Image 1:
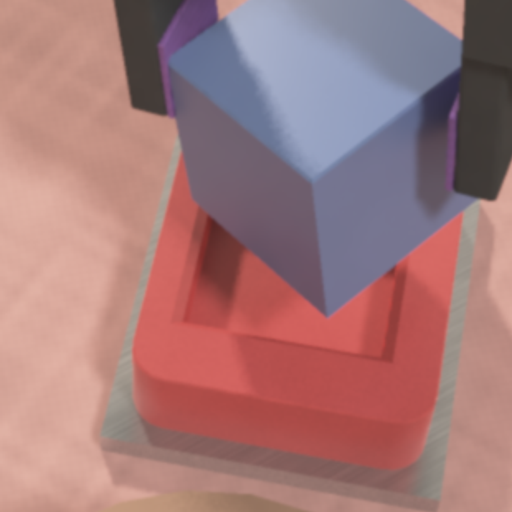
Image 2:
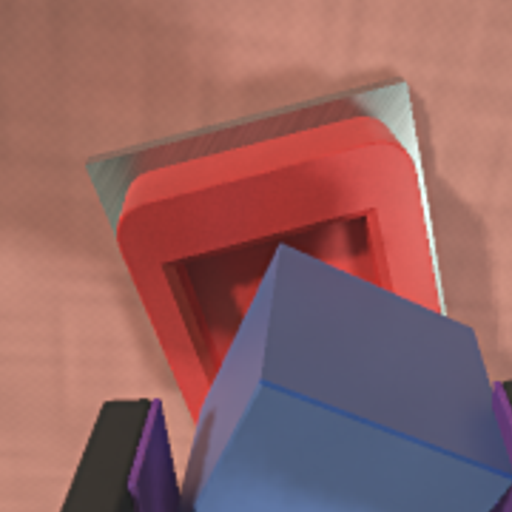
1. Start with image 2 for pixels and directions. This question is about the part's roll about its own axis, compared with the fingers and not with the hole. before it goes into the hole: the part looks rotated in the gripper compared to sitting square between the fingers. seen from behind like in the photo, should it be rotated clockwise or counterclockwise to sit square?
counterclockwise

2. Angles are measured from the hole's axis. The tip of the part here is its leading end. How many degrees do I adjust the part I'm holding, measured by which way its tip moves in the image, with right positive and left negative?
-8.1°

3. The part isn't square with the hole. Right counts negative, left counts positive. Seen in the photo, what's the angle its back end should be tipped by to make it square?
-8.1°

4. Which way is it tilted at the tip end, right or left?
right

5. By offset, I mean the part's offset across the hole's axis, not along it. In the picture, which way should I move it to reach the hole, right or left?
left

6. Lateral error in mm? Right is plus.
5 mm

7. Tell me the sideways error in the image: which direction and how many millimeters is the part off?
Right, 5 mm
